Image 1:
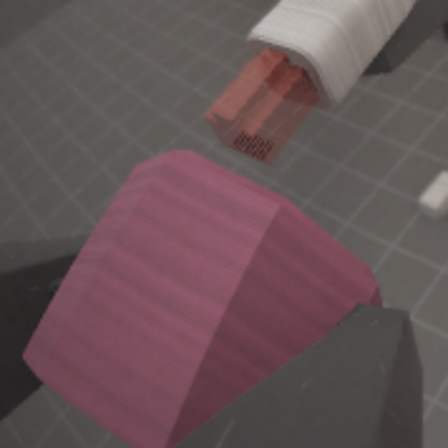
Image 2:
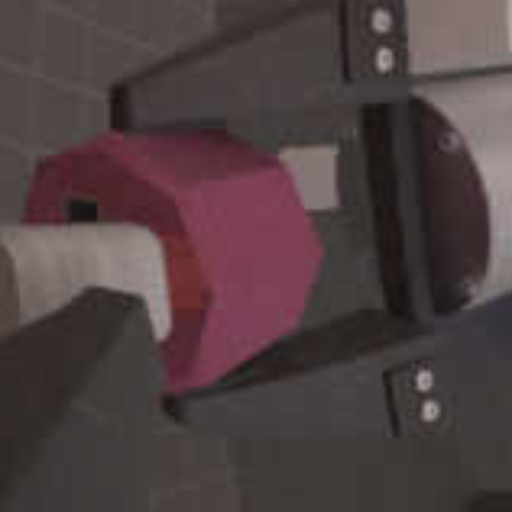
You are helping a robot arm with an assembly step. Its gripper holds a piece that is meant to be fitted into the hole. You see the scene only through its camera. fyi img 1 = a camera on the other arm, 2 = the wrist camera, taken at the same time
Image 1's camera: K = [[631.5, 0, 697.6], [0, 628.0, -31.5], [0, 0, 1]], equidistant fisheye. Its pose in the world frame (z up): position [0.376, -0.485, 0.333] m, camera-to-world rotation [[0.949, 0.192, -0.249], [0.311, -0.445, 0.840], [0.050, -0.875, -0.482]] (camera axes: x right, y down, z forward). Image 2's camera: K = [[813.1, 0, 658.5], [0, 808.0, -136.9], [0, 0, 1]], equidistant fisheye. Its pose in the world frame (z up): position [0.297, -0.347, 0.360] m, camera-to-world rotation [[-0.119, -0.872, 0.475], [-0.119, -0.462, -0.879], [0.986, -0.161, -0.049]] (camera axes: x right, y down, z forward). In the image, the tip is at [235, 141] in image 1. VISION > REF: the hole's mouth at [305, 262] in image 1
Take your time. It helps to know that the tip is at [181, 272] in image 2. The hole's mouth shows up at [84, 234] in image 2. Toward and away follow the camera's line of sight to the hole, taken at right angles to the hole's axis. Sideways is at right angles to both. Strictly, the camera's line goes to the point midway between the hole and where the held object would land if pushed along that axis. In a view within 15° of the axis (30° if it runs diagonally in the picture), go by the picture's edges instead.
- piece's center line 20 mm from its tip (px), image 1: [305, 55]
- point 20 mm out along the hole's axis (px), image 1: [350, 174]
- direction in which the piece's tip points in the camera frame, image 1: [-0.17, 0.56, -0.81]
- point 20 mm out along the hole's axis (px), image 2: [10, 250]
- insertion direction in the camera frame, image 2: [-0.01, 0.24, 0.97]
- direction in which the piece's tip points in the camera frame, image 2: [-0.01, 0.35, 0.94]
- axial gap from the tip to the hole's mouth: 5 mm
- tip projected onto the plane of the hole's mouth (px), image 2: [198, 266]
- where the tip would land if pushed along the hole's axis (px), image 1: [218, 166]
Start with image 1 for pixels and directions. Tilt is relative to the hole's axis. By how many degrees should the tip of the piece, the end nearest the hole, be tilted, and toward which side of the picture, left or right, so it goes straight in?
4.1° to the right
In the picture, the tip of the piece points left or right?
left
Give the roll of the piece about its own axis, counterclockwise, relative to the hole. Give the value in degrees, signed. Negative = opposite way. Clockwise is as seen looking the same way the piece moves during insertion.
6.1
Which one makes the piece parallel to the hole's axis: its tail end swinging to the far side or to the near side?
far side
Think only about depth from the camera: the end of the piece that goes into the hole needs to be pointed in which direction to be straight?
Toward the camera
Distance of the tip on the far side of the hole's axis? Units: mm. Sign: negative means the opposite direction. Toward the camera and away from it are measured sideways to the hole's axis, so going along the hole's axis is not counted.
-15
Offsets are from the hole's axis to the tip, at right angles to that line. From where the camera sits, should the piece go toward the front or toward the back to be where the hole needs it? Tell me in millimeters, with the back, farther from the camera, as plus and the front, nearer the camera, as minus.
+15 mm
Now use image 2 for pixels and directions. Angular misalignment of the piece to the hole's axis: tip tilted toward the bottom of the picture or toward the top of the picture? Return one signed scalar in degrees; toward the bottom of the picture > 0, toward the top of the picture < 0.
5.7
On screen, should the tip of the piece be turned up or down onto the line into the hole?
up
